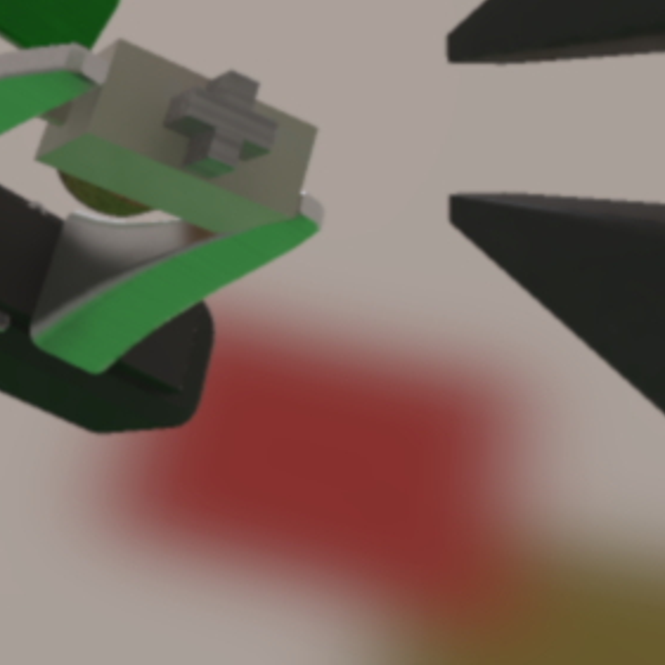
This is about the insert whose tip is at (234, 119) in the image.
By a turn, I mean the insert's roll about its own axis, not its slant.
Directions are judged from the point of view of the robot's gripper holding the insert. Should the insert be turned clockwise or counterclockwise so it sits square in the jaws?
Counterclockwise
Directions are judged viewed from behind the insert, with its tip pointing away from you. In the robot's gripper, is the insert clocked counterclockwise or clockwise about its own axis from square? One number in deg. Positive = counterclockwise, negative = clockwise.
-5
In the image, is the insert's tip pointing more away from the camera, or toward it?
Toward
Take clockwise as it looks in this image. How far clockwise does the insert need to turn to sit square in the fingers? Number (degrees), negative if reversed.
5
